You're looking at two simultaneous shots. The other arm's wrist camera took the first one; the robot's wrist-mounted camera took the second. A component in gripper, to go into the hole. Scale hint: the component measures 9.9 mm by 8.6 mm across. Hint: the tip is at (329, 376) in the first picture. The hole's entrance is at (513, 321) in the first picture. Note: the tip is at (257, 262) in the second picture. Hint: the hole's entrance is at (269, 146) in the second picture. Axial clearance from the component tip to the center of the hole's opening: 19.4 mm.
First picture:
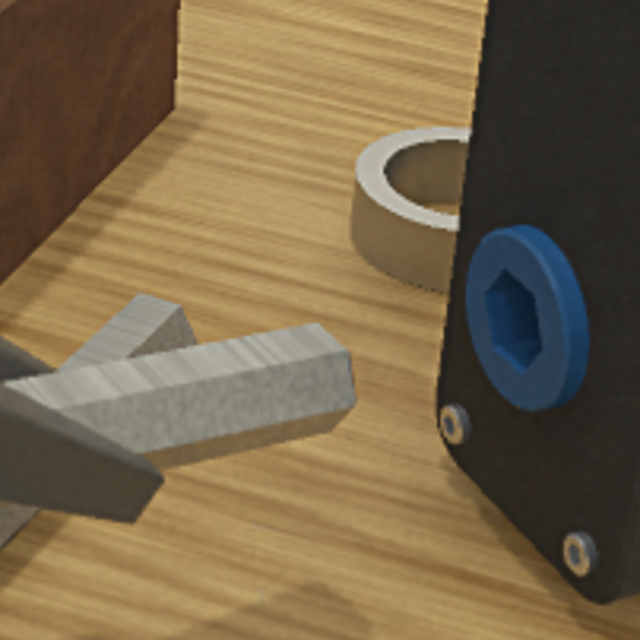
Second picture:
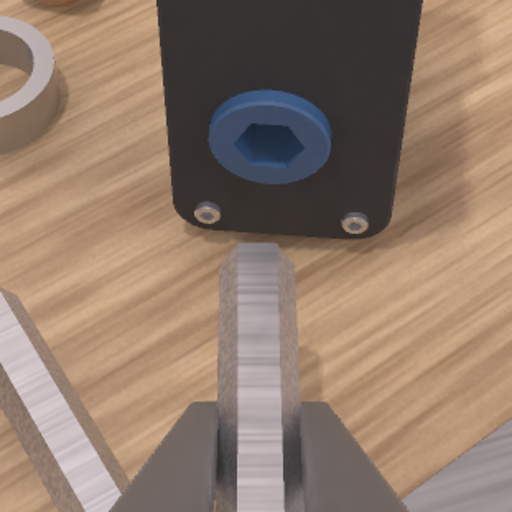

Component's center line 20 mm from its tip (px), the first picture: (135, 417)
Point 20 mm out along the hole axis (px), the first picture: (324, 365)
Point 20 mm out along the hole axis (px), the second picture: (256, 259)
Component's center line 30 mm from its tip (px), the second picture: (259, 460)
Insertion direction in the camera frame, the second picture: [0.09, -0.77, 0.64]
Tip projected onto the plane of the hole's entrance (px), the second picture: (268, 152)
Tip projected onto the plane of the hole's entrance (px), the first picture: (510, 334)

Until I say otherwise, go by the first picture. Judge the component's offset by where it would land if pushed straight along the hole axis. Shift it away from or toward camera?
Toward

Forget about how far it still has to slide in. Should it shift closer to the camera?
Yes

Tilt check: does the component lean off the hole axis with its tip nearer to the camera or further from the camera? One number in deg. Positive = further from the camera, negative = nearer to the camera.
+8

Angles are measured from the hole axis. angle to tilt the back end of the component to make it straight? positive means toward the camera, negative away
-8°

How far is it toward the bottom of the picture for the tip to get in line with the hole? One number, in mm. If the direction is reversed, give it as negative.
-1

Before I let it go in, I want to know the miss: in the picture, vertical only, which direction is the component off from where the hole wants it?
Down

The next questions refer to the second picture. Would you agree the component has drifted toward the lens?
No

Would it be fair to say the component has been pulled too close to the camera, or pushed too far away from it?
pushed
